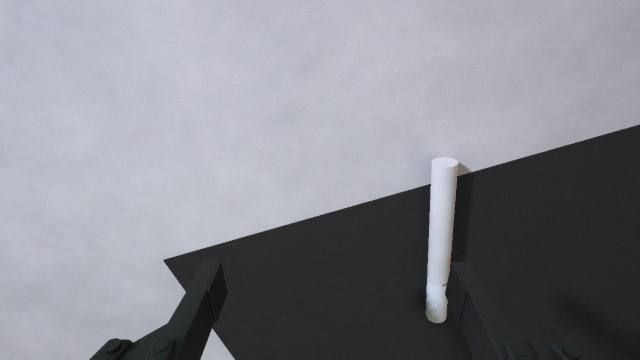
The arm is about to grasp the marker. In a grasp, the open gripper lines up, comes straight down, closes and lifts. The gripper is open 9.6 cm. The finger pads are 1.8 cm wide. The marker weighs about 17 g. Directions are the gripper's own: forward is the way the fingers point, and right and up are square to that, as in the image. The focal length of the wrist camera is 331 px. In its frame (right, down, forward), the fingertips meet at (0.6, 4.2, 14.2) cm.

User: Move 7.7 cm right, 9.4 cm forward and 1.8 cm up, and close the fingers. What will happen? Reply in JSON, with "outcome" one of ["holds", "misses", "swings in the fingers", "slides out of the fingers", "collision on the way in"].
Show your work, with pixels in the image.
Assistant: Open fingertips: (377, 154) and (527, 153)
Their height above the table: 0.3 cm
Way in: clear.
The fingers overlap it by 1.3 cm from their tips.
Width at the pads: 1.5 cm
Once gripped, the pads press on it head-on.
Weight: about 17 g
Center of mass: (439, 248), 6.9 cm horizontally from the middle of where it's gripped
The pads can hold that.
Answer: {"outcome": "holds"}
